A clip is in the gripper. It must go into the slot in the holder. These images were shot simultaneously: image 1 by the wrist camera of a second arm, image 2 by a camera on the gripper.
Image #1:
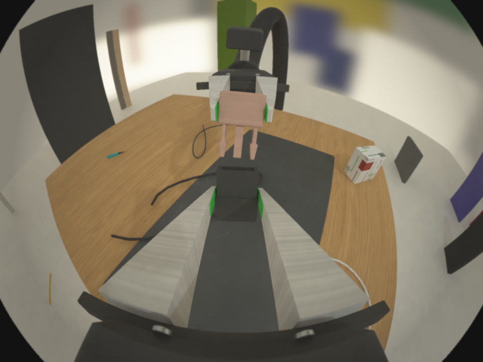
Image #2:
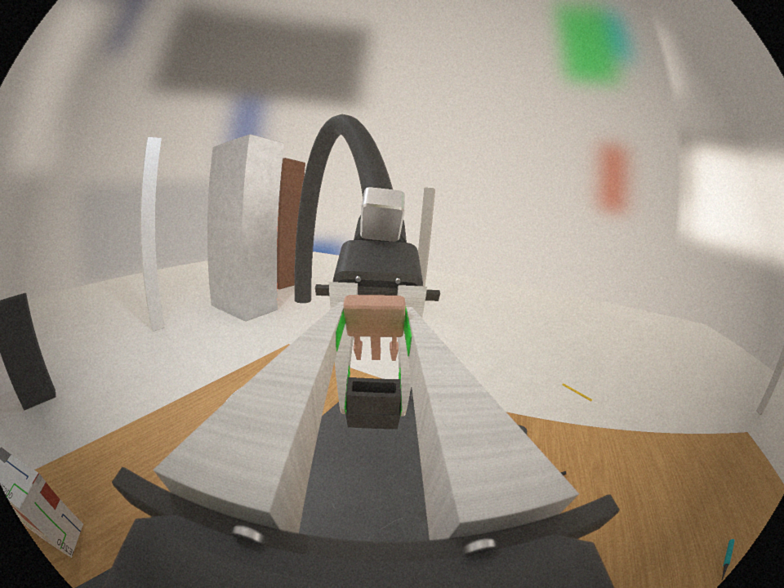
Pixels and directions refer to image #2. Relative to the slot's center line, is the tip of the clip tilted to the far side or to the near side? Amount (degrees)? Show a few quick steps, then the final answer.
If it were straight, the clip would be seen about 38° from end-on
It's seen about 38° from end-on
Its tail end leans 38 - 38 = 0°
=> 0°
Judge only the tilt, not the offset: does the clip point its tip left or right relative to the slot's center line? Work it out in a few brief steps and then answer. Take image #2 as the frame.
Tip at [376, 356]
30 mm back along its center line: [374, 317]
If it were straight, that would be at [378, 317]
The difference has a component of 3.3 px left
At about 2.11 px/mm, that's 3.3 / 2.11 = 1.6 mm
Its tail end leans asin(1.6 / 30) = 3° that way, so its tip points right
=> Right
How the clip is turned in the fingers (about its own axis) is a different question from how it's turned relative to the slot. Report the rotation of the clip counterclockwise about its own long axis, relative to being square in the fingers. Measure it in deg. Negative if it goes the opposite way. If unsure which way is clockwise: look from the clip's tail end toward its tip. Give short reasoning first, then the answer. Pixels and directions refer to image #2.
Across its tip, its midline runs from [356, 355] to [395, 356]
Square in the fingers, that would run from [356, 355] to [395, 356]
So it's rolled about 0°
=> 0
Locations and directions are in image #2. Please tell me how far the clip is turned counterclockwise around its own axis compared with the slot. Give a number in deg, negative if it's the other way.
-1
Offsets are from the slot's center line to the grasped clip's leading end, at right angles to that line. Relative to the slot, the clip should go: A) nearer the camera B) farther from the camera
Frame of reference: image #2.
A
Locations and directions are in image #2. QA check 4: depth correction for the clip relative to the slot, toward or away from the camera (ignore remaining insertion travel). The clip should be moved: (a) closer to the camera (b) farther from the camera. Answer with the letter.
a
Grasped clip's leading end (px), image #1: [237, 156]
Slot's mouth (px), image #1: [237, 168]
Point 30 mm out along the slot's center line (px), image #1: [239, 127]
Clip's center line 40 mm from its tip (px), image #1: [243, 93]
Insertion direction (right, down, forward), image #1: [-0.05, 0.93, 0.36]
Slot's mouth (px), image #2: [373, 387]
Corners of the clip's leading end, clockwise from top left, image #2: [357, 351], [395, 352], [395, 361], [356, 360]
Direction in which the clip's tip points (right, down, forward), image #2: [-0.02, 0.79, 0.61]
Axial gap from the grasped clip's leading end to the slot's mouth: 12.3 mm
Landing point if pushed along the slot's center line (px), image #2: [375, 369]
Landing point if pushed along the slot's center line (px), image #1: [236, 174]
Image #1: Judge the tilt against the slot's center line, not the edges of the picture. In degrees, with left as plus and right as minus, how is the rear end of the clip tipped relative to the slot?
-3°
